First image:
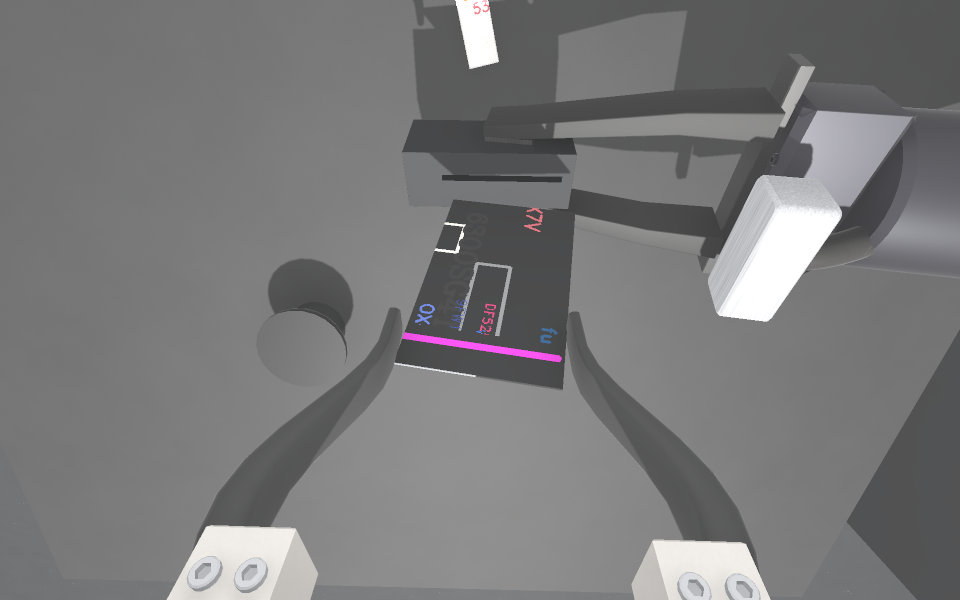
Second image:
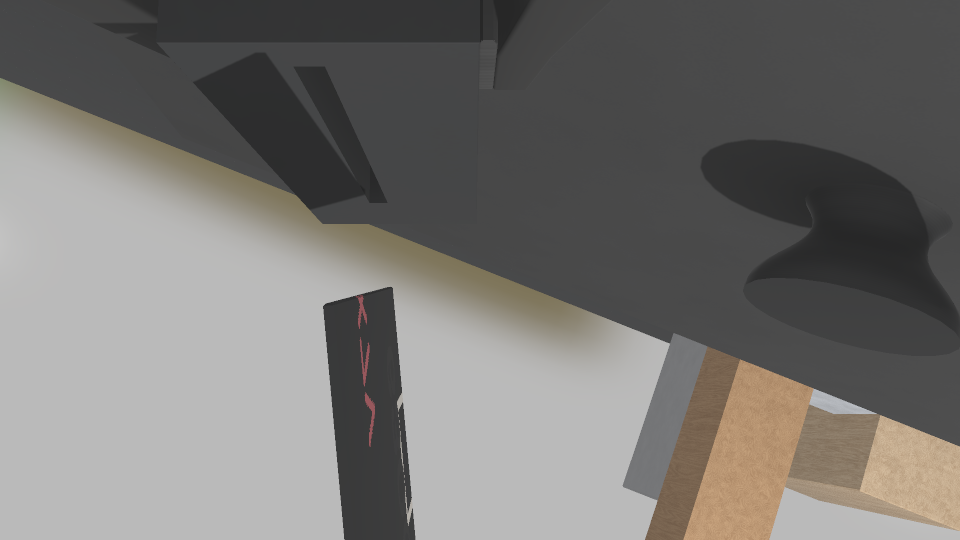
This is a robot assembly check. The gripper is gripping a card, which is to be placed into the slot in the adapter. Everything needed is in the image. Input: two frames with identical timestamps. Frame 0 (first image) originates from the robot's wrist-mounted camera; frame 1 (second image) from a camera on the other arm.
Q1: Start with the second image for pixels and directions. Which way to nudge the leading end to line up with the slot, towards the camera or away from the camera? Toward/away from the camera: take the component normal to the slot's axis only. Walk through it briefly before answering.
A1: The second image: leading end at [367, 292], slot at [353, 153]
The first image: leading end at [513, 206], slot at [501, 178]
Let g be the gap along the axis, d the offset away from the second image's camera, and s the offset to the right in the second image
s ≈ 2.1 mm
In the second image it looks 16.4 mm out along the axis: 0.96 g + 0.28 d = 16.4
In the first image it looks 5.1 mm across the axis (right is positive): -0.98 d - 0.17 s = 5.1
Solving: g = 18.7 mm, d = -5.6 mm
So: Away
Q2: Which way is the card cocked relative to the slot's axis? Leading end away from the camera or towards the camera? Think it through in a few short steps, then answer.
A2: If it were straight, the card would be seen about 83° from end-on
It's seen about 91° from end-on
Its rear end leans 91 - 83 = 8° away from the camera, so its leading end points towards the camera
So: Towards
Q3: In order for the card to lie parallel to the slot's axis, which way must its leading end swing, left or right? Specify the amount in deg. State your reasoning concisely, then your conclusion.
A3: Leading end at [367, 292]
20 mm back along its center line: [382, 460]
If it were straight, that would be at [364, 465]
The difference has a component of 19.1 px right
At about 8.61 px/mm, that's 19.1 / 8.61 = 2.2 mm
Its rear end leans asin(2.2 / 20) = 6° that way, so its leading end points left
So: 6 degrees right
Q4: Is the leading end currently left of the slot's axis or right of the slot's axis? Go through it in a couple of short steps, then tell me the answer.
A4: Leading end at [367, 292], slot at [353, 153]
Gap along the axis ≈ 18.7 mm
Pushed straight in, it lands at [370, 140]
Its miss has a component of 17.1 px right
Scale that way ≈ 8.06 px/mm
Offset = 17.1 / 8.06 = 2.1 mm
So: Right
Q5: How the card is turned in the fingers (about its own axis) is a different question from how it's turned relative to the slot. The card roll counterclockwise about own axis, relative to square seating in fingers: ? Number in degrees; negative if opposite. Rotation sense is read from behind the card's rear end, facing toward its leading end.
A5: 0
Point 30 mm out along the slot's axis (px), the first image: [501, 215]
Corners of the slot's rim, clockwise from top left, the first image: [441, 174], [562, 176], [561, 182], [442, 180]
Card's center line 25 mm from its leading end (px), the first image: [504, 244]
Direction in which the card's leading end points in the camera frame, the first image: [0.18, -0.75, 0.64]
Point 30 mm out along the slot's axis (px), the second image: [347, 388]
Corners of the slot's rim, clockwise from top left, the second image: [293, 66], [324, 66], [387, 202], [369, 202]
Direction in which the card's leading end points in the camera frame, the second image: [-0.09, -1.00, 0.00]
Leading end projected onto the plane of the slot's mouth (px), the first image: [512, 184]
